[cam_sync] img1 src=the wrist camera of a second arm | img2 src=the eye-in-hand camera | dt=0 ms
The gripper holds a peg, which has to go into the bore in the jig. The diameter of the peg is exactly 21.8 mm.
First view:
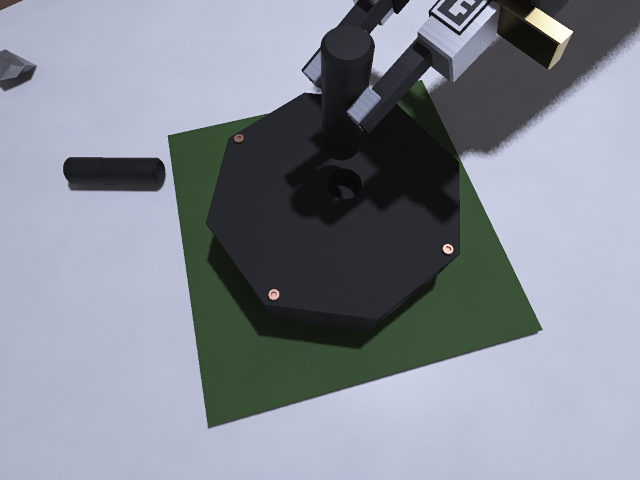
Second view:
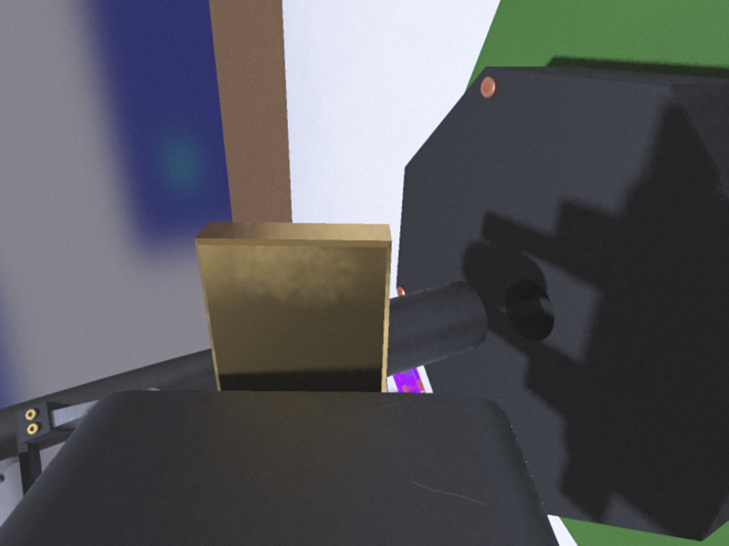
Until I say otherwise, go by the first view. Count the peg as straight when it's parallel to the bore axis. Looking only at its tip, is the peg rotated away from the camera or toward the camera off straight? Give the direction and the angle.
Away from the camera, 3°
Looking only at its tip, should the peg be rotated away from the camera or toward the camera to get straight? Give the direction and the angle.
Toward the camera, 3°
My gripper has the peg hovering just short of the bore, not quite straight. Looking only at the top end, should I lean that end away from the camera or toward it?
Away from the camera.
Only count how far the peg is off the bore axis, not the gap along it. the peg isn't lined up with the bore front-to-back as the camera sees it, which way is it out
back, away from the camera
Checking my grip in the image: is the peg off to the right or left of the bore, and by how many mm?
Left, 4.0 mm
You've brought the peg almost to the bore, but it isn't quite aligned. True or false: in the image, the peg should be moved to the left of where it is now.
False
